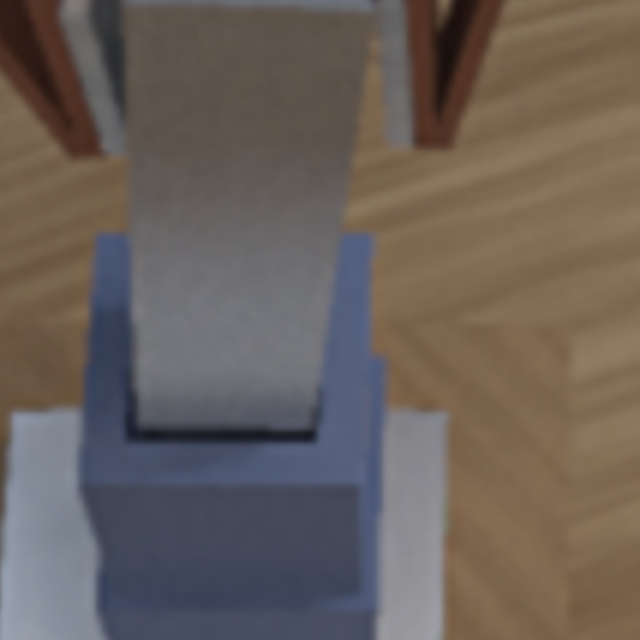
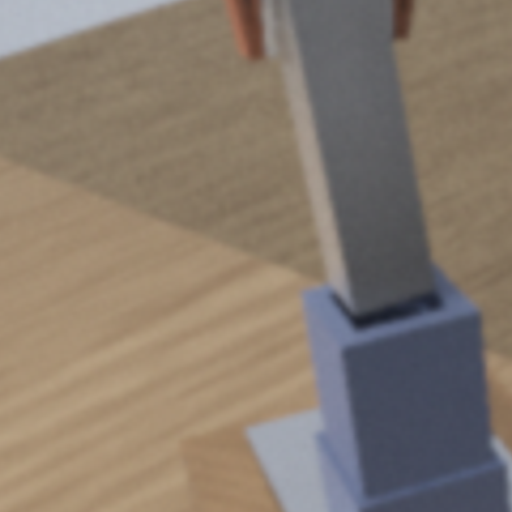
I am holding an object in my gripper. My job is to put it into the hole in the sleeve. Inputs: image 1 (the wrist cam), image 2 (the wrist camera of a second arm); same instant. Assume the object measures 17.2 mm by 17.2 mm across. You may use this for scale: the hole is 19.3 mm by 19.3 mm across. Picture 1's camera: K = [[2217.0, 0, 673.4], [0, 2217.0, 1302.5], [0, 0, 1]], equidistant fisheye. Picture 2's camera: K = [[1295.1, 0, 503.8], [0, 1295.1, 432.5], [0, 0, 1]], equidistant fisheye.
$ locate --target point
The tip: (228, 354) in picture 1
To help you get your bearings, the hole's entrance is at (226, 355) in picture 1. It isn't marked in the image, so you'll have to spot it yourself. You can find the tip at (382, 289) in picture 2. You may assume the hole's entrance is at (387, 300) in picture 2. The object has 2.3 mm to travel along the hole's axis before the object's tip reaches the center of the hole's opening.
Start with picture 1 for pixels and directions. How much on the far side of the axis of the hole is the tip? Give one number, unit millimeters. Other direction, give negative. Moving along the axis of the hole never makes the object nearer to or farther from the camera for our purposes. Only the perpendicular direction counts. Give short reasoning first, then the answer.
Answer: Picture 1: tip at (228, 354), hole at (226, 355)
Picture 2: tip at (382, 289), hole at (387, 300)
Let g be the gap along the axis, d the offset away from picture 1's camera, and s the offset to the right in picture 1
s ≈ 0.3 mm
In picture 1 it looks 0.0 mm out along the axis: 0.42 g + 0.91 d = 0.0
In picture 2 it looks 2.4 mm out along the axis: 0.9 g - 0.4 d - 0.18 s = 2.4
Solving: g = 2.3 mm, d = -1.0 mm
So: -1.0

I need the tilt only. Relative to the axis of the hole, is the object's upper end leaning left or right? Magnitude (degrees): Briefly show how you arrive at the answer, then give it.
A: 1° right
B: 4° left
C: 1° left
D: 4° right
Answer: Tip at (228, 354)
50 mm back along its center line: (244, 95)
If it were straight, that would be at (199, 103)
The difference has a component of 45.9 px right
At about 12.65 px/mm, that's 45.9 / 12.65 = 3.6 mm
Its upper end leans asin(3.6 / 50) = 4° that way, so its tip points left
So: D

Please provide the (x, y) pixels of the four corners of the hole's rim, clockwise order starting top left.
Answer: (137, 272), (325, 272), (317, 442), (125, 442)

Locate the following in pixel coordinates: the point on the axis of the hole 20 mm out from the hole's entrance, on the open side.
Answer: (215, 268)

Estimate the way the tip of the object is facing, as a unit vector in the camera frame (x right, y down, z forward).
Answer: [-0.21, 0.02, 0.98]

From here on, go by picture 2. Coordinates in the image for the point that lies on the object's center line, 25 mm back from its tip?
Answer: (359, 175)

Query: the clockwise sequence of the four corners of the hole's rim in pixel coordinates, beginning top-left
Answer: (328, 294), (416, 271), (450, 307), (356, 332)

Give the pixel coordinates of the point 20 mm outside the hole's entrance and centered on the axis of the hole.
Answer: (376, 208)

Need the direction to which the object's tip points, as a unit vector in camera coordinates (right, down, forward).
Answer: [0.13, 0.81, 0.57]

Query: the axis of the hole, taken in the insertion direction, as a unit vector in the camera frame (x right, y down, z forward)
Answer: [0.07, 0.84, 0.53]

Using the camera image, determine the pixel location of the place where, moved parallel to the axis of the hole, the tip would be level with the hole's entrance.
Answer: (384, 299)

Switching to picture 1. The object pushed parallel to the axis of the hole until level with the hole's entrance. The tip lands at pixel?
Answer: (230, 363)

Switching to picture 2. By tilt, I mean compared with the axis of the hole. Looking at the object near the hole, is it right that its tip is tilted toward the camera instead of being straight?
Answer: No

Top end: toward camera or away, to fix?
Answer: away
